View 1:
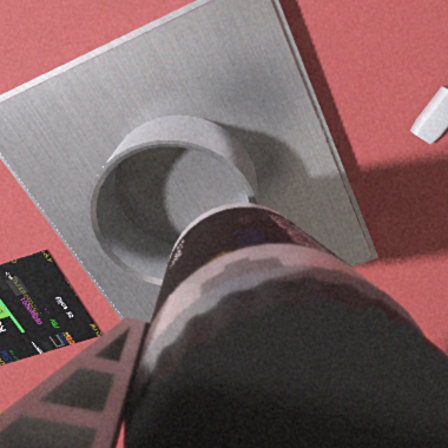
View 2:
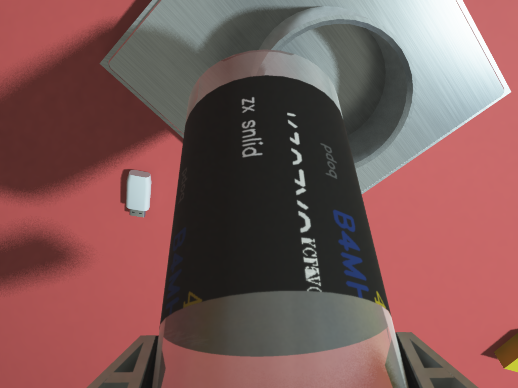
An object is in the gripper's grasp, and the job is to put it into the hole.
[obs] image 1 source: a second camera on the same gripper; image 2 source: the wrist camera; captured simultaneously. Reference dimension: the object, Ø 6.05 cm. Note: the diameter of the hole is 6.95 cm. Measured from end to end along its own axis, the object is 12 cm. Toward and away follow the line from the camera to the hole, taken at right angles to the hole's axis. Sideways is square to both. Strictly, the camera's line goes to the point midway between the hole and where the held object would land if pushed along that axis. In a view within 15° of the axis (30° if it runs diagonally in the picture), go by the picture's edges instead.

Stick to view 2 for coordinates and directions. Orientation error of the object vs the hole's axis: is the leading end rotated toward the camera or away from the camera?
Toward
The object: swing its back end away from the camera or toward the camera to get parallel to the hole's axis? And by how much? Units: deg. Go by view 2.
21° toward
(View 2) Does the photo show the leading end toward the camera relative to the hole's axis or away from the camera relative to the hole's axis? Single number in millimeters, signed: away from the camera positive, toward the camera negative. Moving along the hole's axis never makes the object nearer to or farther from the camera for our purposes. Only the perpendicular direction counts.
-15.2
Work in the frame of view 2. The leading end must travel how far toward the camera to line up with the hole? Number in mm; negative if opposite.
-15.2
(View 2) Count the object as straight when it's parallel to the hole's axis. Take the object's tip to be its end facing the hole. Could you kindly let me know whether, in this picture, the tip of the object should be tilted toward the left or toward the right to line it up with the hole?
The tip should be tilted toward the left.
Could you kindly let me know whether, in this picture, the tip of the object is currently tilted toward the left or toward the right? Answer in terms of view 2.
The tip is tilted toward the right.
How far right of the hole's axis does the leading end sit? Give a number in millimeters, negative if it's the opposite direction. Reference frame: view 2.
-29.3
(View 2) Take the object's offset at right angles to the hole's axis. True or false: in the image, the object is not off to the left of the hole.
False
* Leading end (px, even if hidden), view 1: (240, 273)
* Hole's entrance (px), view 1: (173, 220)
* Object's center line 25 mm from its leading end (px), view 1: (246, 291)
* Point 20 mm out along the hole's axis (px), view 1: (166, 245)
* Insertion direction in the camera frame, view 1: [-0.04, -0.42, 0.91]
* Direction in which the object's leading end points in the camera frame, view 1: [-0.14, -0.06, 0.99]
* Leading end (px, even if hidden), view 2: (263, 113)
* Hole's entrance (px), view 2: (332, 106)
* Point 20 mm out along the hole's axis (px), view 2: (341, 122)
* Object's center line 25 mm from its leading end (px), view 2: (265, 159)
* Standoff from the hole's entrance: 20.6 mm
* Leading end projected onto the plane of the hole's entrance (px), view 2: (261, 98)
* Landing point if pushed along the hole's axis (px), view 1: (241, 246)
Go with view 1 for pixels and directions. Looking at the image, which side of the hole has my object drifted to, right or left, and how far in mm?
Right, 31.8 mm
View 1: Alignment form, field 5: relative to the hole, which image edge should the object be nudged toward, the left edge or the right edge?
Left edge
